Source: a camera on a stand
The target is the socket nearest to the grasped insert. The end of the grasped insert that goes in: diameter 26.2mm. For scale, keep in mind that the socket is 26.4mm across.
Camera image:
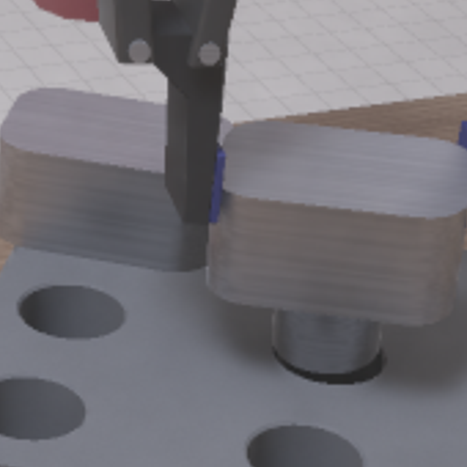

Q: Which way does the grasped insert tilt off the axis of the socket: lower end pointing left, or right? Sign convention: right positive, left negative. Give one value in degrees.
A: 3
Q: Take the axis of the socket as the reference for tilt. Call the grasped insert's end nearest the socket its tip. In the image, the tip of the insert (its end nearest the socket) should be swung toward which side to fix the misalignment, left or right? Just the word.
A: left
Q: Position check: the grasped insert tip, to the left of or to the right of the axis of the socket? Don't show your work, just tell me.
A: left
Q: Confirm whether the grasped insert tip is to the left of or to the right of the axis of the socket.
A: left
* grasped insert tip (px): [325, 345]
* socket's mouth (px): [329, 353]
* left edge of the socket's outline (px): [276, 345]
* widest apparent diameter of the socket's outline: 108 px
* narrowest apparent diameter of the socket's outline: 56 px
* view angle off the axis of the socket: 59°
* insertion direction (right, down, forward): [-0.06, 0.76, 0.65]
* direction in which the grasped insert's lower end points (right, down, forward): [-0.01, 0.76, 0.65]
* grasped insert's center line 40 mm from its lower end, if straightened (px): [350, 196]
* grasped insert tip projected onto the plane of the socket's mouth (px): [323, 355]
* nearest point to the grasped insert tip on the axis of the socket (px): [331, 343]
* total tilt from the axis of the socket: 3°
